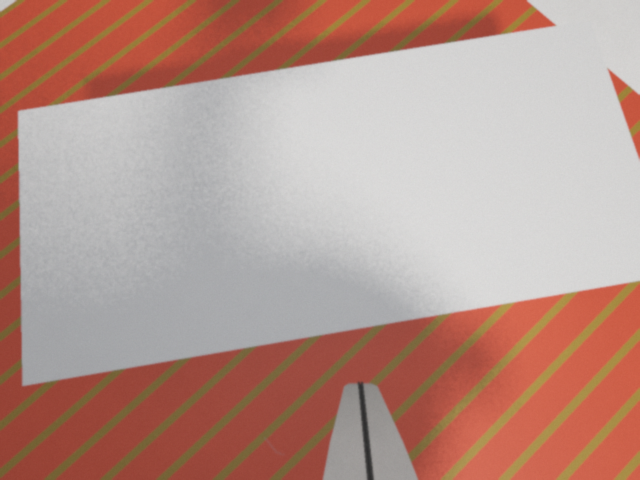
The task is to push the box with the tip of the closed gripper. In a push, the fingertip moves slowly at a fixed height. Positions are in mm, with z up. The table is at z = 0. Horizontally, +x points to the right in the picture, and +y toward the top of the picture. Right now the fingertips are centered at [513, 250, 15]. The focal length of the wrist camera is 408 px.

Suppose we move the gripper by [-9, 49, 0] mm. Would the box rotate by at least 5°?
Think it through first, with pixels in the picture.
The push goes from [359, 392] to [327, 220].
In the picture, it goes mostly up.
The center of mass is at [329, 213]. Projected to the push's height, it's at [329, 219].
The push's line passes through the center of mass.
Pushing up, through the center of mass, slides it with almost no turn.
Answer: No.
